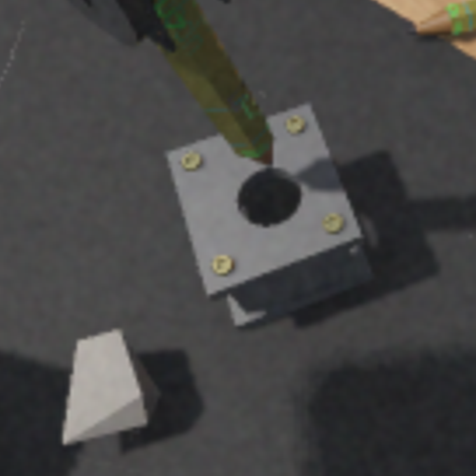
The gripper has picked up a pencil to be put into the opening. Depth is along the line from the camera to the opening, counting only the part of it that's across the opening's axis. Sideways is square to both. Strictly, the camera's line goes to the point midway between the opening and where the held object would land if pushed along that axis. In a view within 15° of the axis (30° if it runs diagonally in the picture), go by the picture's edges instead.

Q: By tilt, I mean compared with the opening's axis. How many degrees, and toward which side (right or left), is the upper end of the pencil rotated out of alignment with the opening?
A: 4° to the left
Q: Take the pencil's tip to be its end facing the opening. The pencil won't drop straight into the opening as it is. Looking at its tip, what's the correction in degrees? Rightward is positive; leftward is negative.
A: -4°
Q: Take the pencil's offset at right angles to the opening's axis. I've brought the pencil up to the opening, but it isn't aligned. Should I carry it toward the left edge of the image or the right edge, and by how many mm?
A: The left edge, 3.4 mm
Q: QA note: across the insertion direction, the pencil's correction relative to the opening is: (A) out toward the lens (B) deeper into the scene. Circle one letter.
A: A
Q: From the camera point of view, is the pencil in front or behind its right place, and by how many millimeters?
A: Behind, 3.8 mm
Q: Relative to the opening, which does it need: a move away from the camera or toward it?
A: toward
